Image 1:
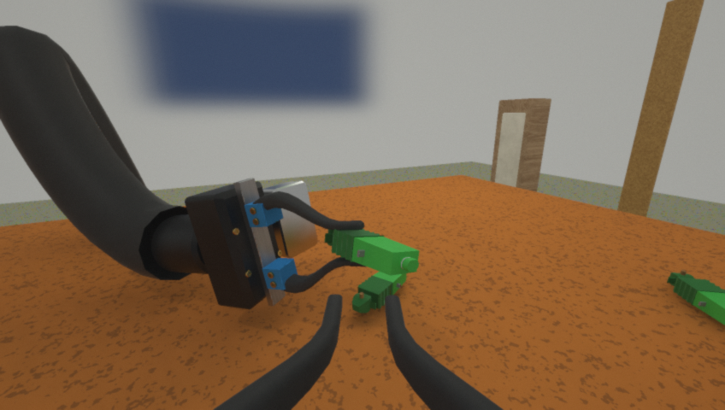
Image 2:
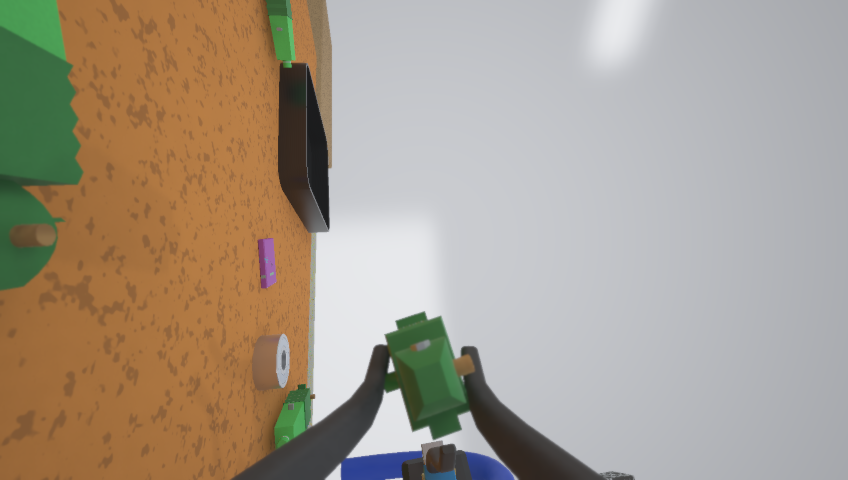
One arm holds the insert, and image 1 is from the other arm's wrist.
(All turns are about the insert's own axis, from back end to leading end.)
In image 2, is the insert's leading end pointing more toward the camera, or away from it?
Away
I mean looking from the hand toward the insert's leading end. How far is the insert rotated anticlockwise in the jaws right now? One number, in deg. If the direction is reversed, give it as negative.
18.9
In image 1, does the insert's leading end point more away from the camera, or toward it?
Toward
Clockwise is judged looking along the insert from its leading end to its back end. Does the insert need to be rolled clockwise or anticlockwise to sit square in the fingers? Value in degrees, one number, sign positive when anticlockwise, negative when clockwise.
18.9
